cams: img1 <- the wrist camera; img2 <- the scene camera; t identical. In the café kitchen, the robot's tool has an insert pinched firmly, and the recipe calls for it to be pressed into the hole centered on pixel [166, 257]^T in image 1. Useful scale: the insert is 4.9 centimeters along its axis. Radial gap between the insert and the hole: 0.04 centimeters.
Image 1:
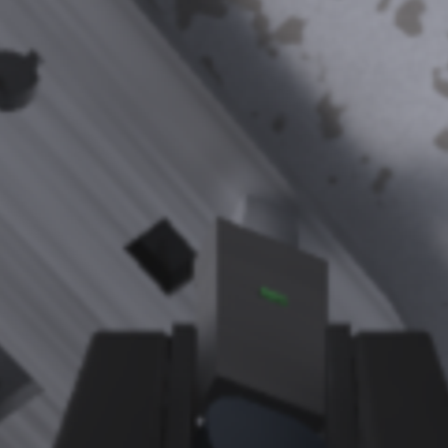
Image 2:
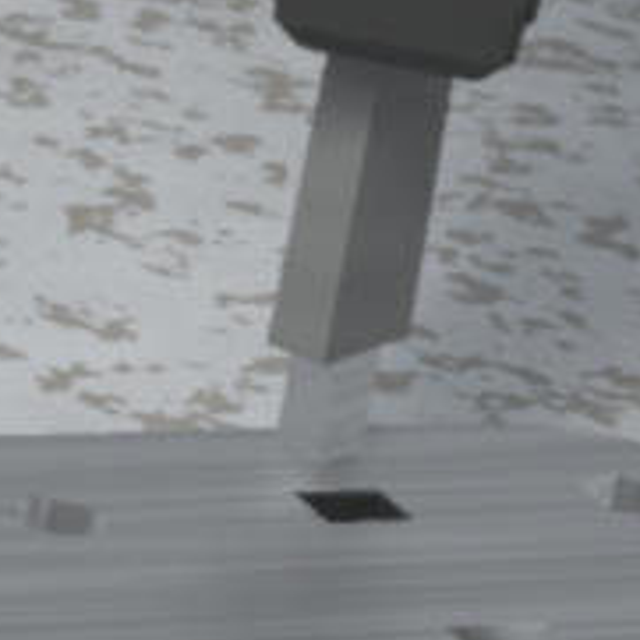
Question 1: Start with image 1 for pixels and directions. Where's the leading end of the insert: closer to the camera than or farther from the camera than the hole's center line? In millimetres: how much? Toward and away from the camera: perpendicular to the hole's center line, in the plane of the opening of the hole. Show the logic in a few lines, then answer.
Image 1: tip at [262, 219], hole at [166, 257]
Image 2: tip at [317, 447], hole at [353, 506]
Let g be the gap along the axis, d the offset away from image 1's camera, and s the offset to the right in image 1
s ≈ 8.8 mm
In image 1 it looks -4.3 mm out along the axis: 0.45 g + 0.89 d - 0.05 s = -4.3
In image 2 it looks 3.6 mm out along the axis: 0.93 g - 0.05 d + 0.36 s = 3.6
Solving: g = 0.2 mm, d = -4.5 mm
Final answer: Closer, 4.5 mm
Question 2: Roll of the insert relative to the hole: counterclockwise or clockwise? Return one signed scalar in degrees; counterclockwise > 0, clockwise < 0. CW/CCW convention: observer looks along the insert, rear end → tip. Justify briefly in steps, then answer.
Across its tip, its midline runs from [235, 209] to [288, 230]
Matched to the hole, that would run from [244, 199] to [280, 240]
So it's rolled about 27° counterclockwise
Final answer: +27
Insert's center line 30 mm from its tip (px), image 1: [262, 381]
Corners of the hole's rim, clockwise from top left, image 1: [127, 248], [164, 220], [206, 267], [168, 293]
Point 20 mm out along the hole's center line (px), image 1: [157, 362]
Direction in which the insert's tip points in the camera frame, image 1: [0.00, -0.52, 0.85]
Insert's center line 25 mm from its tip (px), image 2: [380, 117]
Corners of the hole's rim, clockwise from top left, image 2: [298, 493], [376, 491], [409, 518], [330, 521]
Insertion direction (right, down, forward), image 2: [-0.11, 0.93, 0.35]
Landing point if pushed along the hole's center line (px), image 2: [317, 449]
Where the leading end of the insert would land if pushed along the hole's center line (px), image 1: [262, 219]
